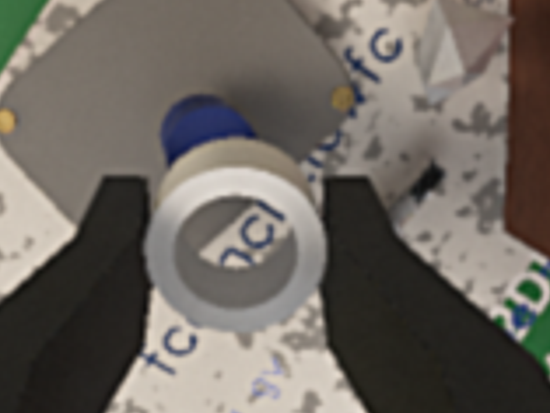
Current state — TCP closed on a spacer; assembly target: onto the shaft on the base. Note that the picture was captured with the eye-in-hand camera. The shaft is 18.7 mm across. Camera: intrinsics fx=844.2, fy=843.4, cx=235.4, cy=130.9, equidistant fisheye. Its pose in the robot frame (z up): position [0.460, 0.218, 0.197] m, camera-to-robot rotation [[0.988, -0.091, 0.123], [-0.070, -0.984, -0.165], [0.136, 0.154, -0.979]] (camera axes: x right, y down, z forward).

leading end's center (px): x=235, y=215
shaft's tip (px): x=212, y=153
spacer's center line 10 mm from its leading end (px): x=235, y=234
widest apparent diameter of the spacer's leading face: 161 px
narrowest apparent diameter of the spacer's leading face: 149 px
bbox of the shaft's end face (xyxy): [165, 106, 259, 198]
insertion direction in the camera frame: [-0.14, -0.15, 0.98]
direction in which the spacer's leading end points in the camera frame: [0.00, -0.26, 0.97]
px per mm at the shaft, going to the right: 5.0
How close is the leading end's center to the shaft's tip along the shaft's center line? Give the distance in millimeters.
Unclear when looking along the axis: roughly 0 to 10 mm. A look from the side would settle it.
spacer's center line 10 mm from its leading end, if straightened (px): x=243, y=229
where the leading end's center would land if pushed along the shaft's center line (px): x=231, y=208
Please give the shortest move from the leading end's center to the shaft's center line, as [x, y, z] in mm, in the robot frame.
[-3.0, 11.6, 0.0]
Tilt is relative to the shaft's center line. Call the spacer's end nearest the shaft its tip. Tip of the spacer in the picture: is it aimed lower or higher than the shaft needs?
higher
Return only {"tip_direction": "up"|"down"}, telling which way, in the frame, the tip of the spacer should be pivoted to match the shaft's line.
{"tip_direction": "down"}
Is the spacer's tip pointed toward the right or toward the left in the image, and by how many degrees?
Toward the right, 8°
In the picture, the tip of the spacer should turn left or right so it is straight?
left
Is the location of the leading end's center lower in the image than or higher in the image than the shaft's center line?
lower
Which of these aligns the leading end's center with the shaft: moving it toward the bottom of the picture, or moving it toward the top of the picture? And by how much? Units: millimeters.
11.4 mm up
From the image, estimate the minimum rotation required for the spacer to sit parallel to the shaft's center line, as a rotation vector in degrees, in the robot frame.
[-5, 8, 0]
